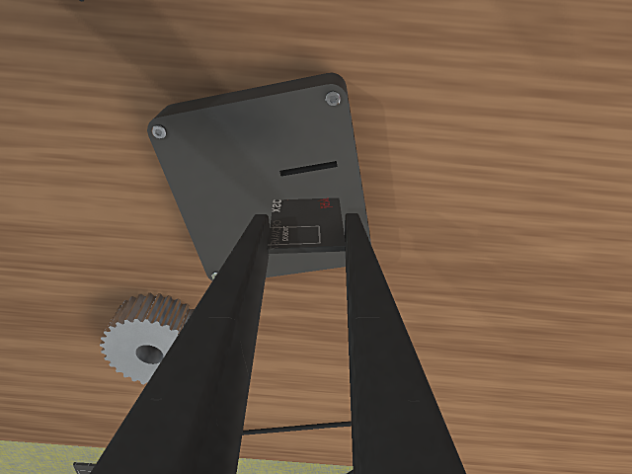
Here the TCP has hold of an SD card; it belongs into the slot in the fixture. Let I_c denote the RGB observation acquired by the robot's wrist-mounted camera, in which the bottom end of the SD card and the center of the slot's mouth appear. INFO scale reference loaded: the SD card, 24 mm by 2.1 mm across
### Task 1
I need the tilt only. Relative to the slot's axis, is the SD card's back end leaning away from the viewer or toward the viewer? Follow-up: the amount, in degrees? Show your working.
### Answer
If it were straight, the SD card would be seen about 29° from end-on
It's seen about 28° from end-on
Its back end leans 29 - 28 = 1° toward the viewer, so its leading end points away from the viewer
Answer: toward, 1 deg
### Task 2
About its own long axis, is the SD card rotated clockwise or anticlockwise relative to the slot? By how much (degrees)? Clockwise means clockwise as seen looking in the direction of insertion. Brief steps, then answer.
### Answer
Across its leading end, its midline runs from [273, 202] to [339, 200]
Matched to the slot, that would run from [274, 207] to [338, 195]
So it's rolled about 10° clockwise
Answer: clockwise, 10 deg
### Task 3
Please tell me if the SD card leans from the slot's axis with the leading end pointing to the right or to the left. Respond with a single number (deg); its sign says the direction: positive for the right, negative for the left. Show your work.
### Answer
Leading end at [306, 201]
30 mm back along its center line: [306, 246]
If it were straight, that would be at [301, 247]
The difference has a component of 5.3 px to the right
At about 3.23 px/mm, that's 5.3 / 3.23 = 1.6 mm
Its back end leans asin(1.6 / 30) = 3° that way, so its leading end points to the left
Answer: -3
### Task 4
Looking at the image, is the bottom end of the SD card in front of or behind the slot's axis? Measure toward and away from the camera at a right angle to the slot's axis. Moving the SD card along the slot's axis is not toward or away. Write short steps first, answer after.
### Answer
Leading end at [306, 201], slot at [308, 168]
Gap along the axis ≈ 29.8 mm
Pushed straight in, it lands at [310, 167]
Its miss has a component of 1.6 px toward the viewer
Scale that way ≈ 2.18 px/mm
Offset = 1.6 / 2.18 = 0.7 mm
Answer: in front
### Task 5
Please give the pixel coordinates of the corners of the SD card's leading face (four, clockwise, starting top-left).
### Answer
[273, 199], [339, 197], [339, 202], [273, 204]
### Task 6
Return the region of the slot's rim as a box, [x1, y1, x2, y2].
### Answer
[279, 160, 337, 176]
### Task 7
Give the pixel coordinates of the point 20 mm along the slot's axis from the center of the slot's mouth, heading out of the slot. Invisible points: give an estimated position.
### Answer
[305, 190]
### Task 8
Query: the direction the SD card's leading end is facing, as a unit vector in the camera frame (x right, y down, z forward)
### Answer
[-0.02, -0.54, 0.84]
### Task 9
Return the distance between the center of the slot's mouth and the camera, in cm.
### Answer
19.1 cm
